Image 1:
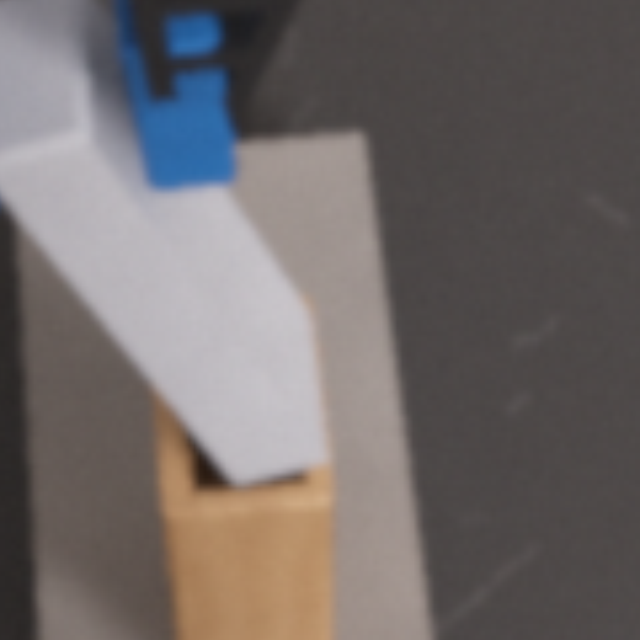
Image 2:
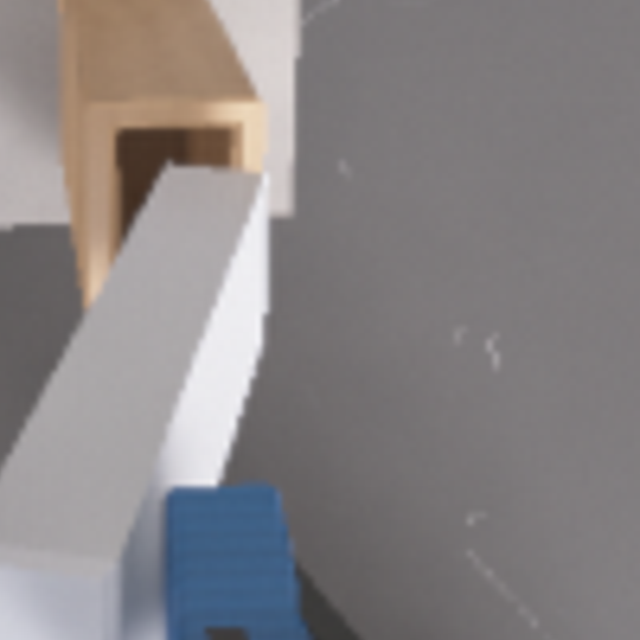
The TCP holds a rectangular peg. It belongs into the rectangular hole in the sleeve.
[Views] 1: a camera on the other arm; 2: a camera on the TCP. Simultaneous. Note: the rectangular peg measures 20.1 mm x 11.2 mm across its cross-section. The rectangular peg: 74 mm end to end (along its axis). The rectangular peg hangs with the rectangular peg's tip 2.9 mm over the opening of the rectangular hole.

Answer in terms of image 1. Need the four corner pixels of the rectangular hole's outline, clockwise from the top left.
[177, 328], [284, 319], [301, 477], [191, 487]
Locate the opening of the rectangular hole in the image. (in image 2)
[175, 221]
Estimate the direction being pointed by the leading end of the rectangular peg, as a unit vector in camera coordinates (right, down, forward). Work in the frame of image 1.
[0.27, 0.47, 0.84]
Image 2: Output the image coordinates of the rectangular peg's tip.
[217, 248]
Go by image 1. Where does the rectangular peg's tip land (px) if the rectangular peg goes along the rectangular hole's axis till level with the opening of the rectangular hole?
[276, 414]
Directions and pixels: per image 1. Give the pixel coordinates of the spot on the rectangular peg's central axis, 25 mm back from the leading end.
[203, 303]
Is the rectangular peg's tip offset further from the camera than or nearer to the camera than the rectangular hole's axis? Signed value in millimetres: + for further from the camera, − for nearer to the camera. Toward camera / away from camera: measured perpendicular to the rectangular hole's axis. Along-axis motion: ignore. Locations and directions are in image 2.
3
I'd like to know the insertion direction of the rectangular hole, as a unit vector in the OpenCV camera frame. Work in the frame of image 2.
[-0.09, -0.33, 0.94]
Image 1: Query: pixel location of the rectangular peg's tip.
[276, 402]
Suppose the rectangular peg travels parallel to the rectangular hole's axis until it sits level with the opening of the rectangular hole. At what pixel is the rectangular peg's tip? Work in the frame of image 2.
[213, 237]
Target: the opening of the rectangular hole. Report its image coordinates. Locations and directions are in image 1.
[238, 401]
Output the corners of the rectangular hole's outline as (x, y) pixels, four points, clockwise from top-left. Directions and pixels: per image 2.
[117, 132], [233, 128], [230, 306], [118, 311]
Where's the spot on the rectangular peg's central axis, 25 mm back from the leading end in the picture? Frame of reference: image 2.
[173, 353]
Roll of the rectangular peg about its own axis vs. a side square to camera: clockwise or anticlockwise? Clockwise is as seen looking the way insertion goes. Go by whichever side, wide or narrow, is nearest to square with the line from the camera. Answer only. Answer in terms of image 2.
Anticlockwise
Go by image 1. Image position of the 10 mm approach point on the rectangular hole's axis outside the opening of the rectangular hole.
[236, 359]
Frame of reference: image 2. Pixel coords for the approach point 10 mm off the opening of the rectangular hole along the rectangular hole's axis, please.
[186, 258]
